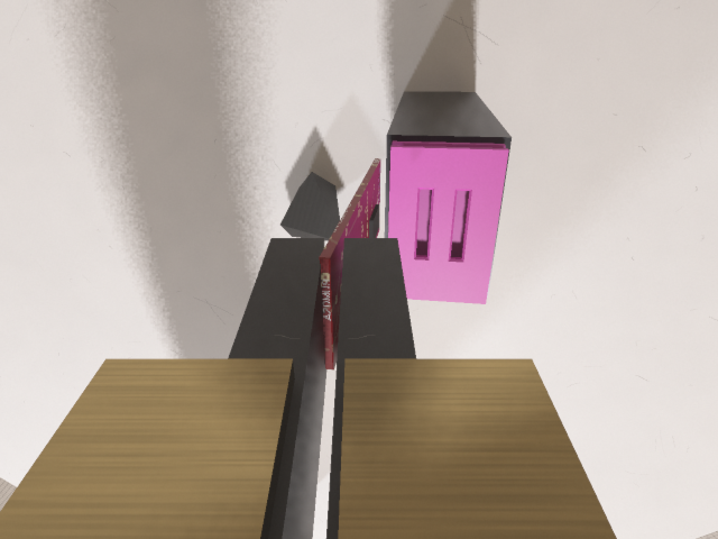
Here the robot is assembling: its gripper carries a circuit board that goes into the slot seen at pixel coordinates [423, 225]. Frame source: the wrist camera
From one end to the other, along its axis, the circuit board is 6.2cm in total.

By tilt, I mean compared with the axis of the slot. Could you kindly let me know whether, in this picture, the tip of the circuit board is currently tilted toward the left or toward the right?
The tip is tilted toward the right.
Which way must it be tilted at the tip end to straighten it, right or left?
left
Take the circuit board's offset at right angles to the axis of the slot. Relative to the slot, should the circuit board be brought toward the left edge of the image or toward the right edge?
It should be brought toward the right edge.
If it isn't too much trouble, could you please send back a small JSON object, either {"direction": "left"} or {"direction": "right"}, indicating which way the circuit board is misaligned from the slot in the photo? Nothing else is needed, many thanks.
{"direction": "left"}
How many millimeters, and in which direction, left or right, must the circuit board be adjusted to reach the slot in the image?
14.6 mm, right
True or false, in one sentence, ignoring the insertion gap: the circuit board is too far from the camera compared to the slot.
False, it is not too far from the camera.
